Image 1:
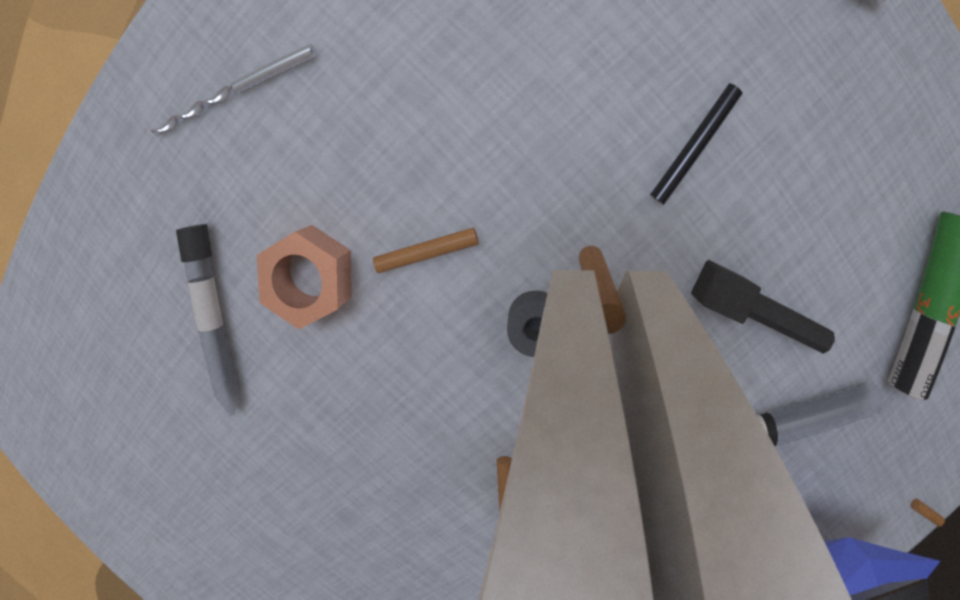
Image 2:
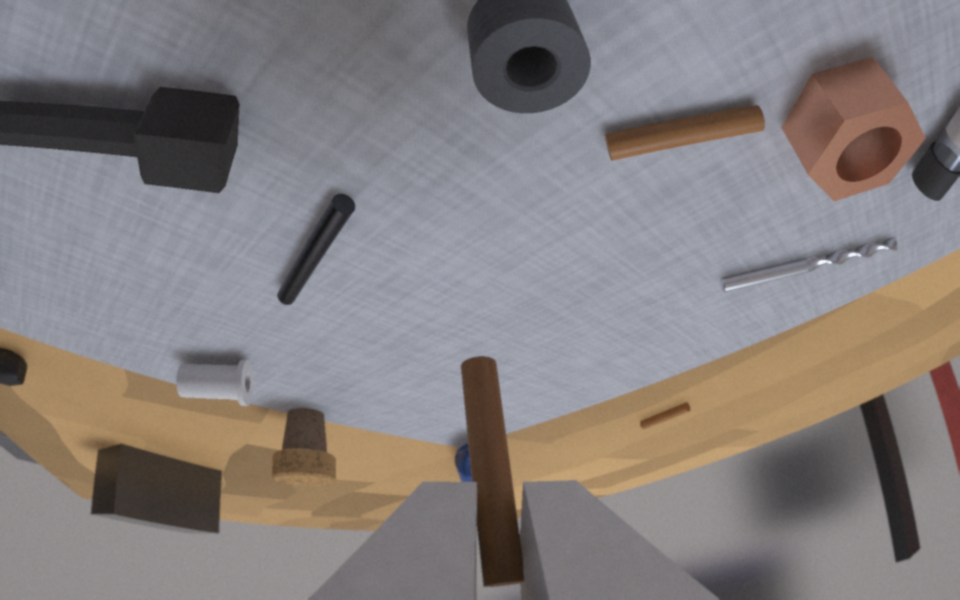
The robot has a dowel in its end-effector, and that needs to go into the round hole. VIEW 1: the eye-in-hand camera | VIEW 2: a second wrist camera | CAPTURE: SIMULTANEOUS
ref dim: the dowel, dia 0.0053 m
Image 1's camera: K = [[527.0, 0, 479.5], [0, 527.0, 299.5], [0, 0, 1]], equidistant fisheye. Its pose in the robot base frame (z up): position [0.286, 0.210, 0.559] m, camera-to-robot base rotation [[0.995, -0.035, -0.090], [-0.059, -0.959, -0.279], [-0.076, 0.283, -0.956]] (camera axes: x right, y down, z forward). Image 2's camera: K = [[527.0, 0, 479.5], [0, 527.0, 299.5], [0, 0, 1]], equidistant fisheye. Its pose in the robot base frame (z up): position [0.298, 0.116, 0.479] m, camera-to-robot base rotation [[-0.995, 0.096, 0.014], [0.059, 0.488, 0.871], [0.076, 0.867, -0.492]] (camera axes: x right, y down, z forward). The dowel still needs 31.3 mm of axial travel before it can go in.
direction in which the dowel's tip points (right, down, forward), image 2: [-0.10, -0.81, 0.58]
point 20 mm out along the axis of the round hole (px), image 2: (557, 171)
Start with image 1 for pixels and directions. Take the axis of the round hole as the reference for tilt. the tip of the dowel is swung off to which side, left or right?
right
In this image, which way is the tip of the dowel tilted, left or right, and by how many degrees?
Right, 3 degrees
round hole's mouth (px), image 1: (536, 329)
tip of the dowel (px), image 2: (478, 365)
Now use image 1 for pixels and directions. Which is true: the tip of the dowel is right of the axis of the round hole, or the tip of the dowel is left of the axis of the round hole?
right
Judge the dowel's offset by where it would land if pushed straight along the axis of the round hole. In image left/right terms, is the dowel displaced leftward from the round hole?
No
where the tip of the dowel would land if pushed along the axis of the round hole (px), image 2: (465, 199)
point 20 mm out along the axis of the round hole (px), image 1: (538, 357)
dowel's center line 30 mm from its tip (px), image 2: (503, 574)
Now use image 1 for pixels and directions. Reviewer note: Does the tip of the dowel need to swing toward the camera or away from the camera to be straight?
The tip needs to swing 5° away from the camera.
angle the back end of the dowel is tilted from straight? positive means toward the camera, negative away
-5°
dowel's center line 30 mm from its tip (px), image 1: (608, 315)
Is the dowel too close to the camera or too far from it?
Too close
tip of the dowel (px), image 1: (590, 257)
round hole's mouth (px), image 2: (532, 69)
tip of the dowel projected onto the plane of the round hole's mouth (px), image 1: (575, 233)
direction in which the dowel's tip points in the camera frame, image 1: [0.10, -0.38, 0.92]
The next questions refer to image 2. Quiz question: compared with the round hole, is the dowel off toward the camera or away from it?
Away from it
